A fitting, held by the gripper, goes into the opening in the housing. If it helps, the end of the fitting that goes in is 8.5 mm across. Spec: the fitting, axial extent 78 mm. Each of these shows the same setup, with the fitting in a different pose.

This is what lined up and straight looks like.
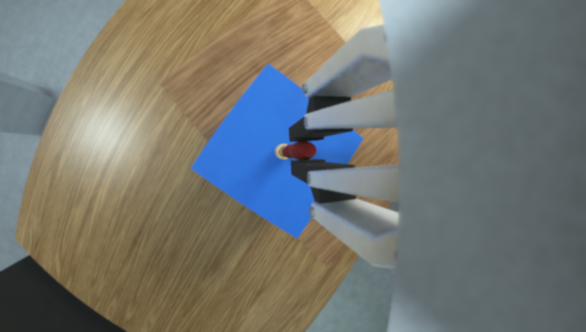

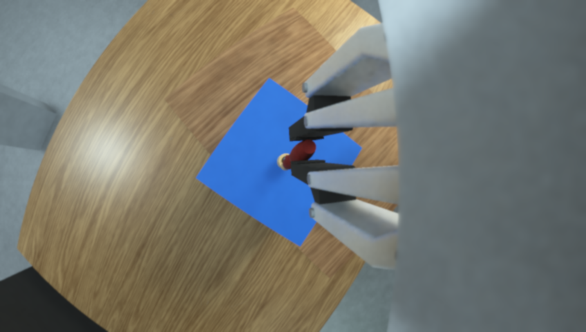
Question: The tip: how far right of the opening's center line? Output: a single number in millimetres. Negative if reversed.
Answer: -2.5
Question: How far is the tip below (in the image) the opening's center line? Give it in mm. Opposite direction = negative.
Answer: 5.0
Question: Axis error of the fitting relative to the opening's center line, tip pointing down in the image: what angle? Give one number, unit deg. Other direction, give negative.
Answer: 6
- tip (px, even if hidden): x=285, y=166

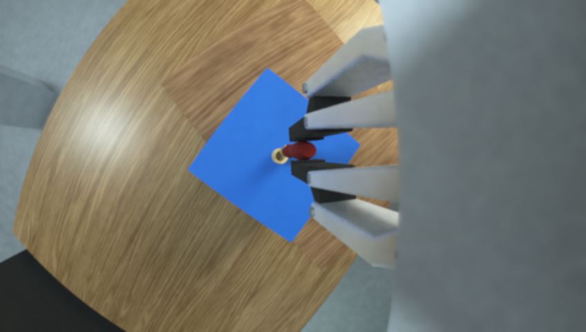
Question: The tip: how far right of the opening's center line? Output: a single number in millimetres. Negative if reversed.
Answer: 2.9
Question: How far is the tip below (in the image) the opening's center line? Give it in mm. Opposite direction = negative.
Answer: -4.5
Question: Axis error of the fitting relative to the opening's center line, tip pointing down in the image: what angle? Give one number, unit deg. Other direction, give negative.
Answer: 0
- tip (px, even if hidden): x=284, y=151

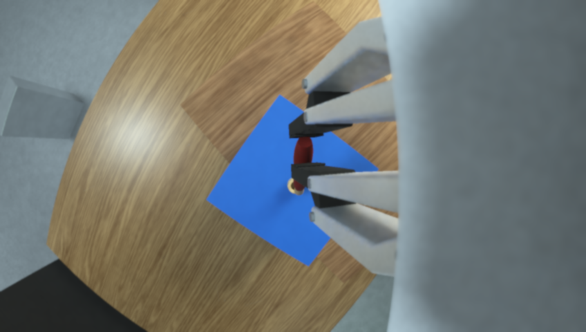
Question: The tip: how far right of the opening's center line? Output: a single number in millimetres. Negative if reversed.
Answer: 1.8
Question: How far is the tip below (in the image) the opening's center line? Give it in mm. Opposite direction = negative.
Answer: 3.2
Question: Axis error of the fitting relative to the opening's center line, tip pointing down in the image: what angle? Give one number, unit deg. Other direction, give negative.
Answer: 31
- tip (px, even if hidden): x=298, y=191

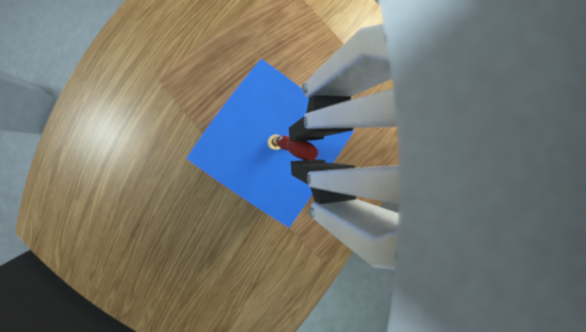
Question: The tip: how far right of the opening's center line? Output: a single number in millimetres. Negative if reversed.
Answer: -0.2
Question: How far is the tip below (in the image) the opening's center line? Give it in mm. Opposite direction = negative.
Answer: -1.5
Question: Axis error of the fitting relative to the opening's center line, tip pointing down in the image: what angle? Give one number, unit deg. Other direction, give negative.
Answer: -9
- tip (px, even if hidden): x=277, y=139

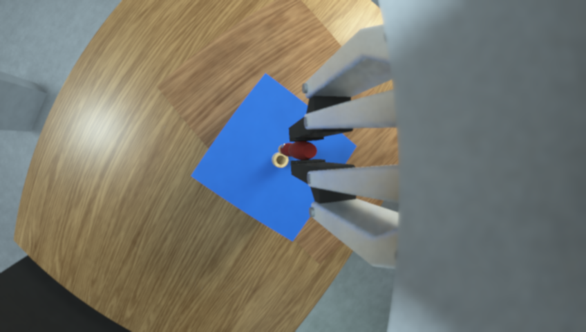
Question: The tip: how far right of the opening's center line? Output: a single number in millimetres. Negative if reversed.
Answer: -0.6
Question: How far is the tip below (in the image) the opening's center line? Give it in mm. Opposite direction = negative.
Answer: -10.2
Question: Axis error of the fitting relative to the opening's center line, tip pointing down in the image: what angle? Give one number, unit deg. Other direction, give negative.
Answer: 0
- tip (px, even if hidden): x=282, y=149

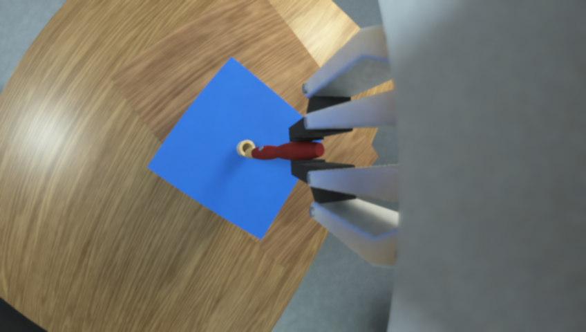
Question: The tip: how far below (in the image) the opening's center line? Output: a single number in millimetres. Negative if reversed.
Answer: 4.6
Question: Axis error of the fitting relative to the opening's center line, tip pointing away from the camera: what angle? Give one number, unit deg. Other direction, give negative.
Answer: -16
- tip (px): x=248, y=153

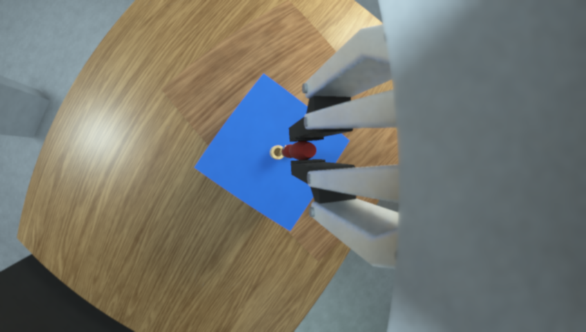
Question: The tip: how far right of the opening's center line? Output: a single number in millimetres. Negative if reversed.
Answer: 0.0
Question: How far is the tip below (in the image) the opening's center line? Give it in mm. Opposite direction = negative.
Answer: -0.1
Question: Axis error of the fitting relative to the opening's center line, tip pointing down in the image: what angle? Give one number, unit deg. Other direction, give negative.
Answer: -1
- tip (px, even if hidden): x=284, y=151
